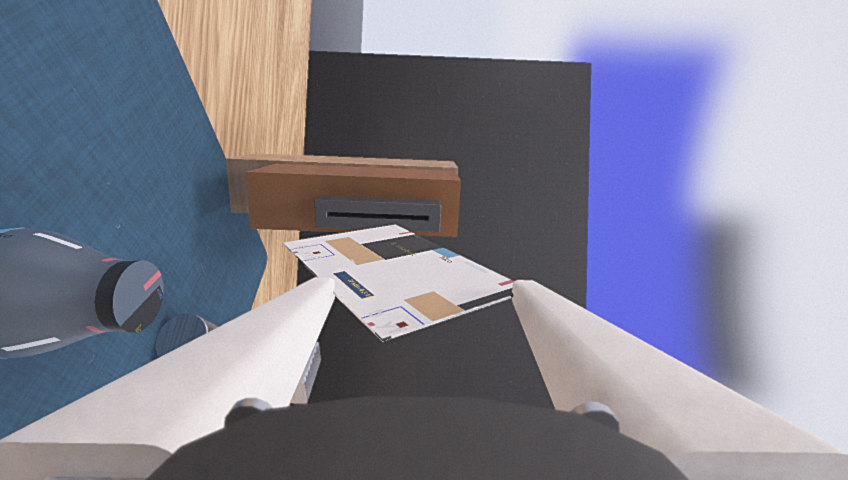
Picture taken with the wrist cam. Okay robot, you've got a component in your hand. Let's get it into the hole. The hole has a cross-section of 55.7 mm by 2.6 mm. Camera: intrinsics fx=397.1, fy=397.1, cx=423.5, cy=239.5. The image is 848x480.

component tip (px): x=343, y=233
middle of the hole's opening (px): x=377, y=216
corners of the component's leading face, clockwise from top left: x=286, y=241, x=392, y=224, x=392, y=226, x=286, y=244
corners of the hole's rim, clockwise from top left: x=326, y=211, x=428, y=216, x=428, y=220, x=326, y=216
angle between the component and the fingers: 35°
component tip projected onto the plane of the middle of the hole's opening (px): x=357, y=215

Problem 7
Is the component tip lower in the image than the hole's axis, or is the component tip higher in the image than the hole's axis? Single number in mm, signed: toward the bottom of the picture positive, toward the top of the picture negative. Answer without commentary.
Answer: -1

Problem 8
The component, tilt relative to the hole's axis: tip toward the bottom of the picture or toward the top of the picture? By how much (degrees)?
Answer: up, 2°

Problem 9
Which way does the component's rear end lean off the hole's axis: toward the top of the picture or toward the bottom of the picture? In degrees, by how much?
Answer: down, 2°

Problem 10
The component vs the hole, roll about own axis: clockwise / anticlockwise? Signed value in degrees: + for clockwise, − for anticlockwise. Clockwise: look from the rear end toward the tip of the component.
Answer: -2

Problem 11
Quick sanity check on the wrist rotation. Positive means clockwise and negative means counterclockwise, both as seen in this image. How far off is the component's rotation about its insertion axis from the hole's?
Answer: -2°

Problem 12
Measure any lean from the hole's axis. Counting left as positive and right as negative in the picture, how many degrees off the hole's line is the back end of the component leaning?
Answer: -35°

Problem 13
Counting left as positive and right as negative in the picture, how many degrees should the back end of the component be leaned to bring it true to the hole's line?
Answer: 35°
